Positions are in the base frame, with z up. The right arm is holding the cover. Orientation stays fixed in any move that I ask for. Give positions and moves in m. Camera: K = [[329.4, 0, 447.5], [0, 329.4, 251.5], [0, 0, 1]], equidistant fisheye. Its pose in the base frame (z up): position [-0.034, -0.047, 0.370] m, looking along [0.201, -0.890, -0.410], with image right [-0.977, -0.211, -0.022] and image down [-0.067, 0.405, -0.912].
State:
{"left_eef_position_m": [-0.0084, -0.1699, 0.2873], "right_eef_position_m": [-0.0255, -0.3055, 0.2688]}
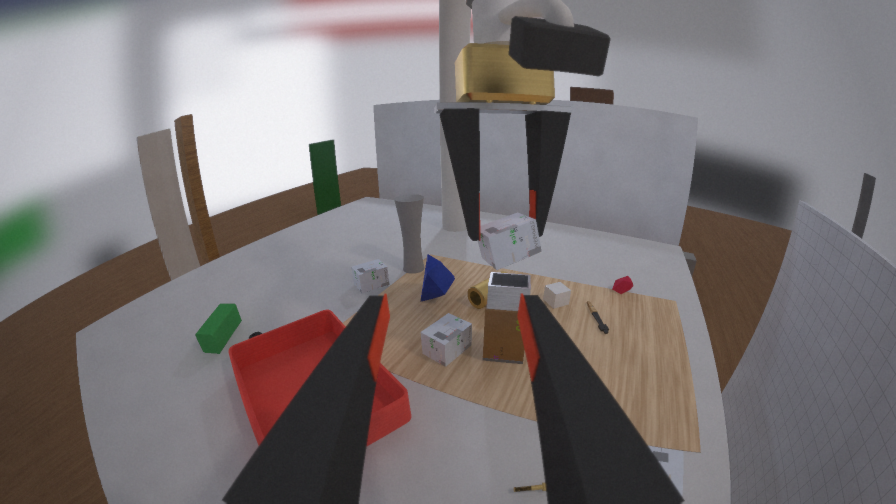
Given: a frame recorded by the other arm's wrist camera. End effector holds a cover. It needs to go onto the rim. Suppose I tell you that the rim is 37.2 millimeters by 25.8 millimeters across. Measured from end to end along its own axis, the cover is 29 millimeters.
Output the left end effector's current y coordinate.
-0.1699 m
